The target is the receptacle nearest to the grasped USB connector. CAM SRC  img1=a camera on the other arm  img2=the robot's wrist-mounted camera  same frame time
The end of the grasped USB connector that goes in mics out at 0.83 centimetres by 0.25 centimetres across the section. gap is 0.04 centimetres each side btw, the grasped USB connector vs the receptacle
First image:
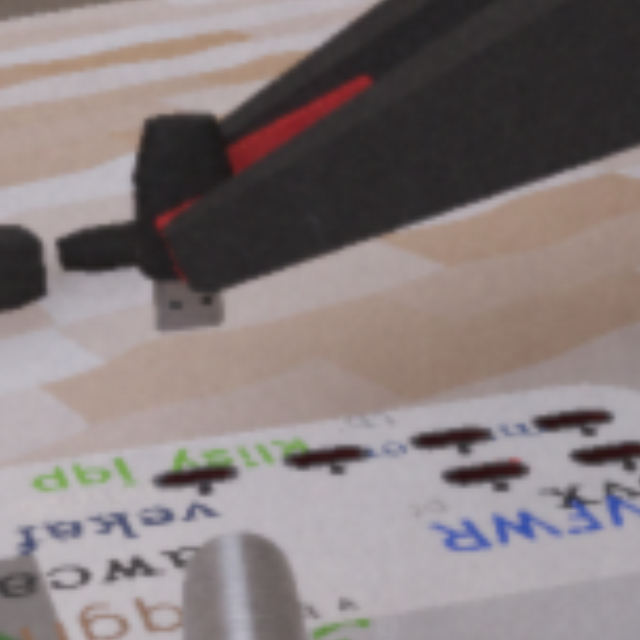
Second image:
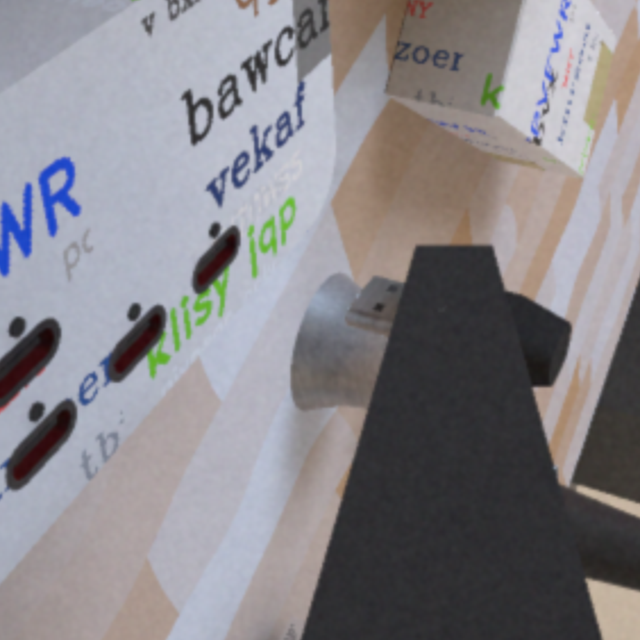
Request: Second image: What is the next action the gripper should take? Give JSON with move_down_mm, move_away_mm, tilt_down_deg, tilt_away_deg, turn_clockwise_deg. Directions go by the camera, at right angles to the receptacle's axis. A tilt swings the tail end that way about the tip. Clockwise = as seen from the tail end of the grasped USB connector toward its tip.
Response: {"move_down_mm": -0.1, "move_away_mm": 0.0, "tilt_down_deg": 0, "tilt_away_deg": 0, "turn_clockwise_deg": 0}

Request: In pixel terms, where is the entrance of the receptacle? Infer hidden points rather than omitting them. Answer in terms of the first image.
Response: (195, 476)

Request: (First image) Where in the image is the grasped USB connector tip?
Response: (189, 326)

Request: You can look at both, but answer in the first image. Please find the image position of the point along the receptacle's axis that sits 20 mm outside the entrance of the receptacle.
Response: (189, 322)

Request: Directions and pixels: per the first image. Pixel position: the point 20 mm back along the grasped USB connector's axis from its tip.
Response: (182, 158)

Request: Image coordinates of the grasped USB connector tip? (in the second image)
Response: (360, 299)

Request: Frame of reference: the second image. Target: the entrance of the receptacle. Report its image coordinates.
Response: (216, 259)

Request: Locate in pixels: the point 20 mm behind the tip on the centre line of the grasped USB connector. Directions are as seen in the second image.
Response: (521, 343)

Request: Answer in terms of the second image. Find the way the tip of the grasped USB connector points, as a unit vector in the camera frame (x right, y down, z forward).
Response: [-0.92, -0.20, 0.33]

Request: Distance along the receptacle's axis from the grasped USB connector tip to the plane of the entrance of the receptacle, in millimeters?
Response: 19.4 mm

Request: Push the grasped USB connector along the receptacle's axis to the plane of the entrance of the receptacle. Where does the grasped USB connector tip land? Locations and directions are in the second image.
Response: (216, 260)

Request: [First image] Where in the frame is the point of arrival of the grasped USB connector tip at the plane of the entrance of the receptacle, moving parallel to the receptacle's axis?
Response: (196, 476)
